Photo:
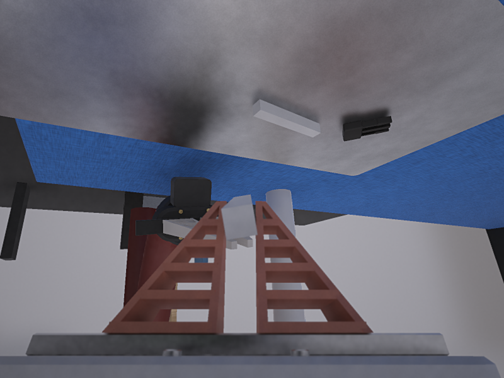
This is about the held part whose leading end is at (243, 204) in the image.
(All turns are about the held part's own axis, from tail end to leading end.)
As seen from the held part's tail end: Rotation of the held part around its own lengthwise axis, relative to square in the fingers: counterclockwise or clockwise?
Counterclockwise
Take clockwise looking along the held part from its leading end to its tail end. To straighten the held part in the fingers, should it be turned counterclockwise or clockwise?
Counterclockwise
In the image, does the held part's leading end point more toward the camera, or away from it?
Away
